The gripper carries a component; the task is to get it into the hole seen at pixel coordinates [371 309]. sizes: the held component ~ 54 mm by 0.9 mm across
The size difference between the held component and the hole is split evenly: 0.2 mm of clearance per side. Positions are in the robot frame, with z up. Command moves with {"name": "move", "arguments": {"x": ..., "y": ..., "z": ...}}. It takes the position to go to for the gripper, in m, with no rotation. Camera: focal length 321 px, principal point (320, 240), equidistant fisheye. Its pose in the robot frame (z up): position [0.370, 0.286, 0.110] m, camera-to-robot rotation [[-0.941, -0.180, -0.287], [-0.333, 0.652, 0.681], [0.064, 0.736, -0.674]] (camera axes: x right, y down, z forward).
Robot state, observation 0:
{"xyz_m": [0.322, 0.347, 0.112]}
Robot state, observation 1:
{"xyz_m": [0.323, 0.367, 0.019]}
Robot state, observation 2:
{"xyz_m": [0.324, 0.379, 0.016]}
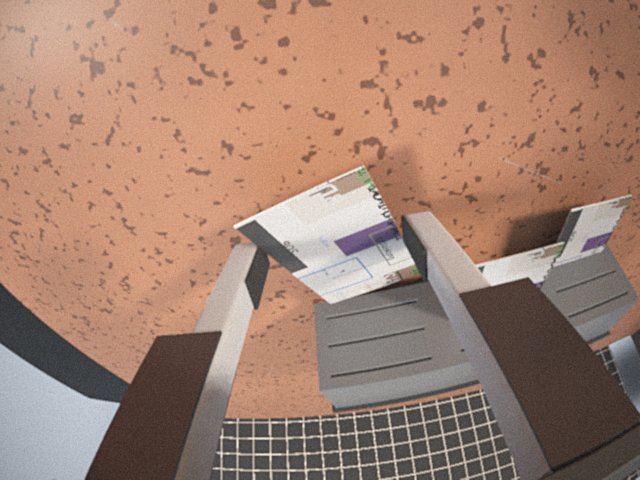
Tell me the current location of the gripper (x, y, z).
[0.324, 0.379, 0.016]
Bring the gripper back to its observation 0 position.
{"name": "move", "arguments": {"x": 0.322, "y": 0.347, "z": 0.112}}
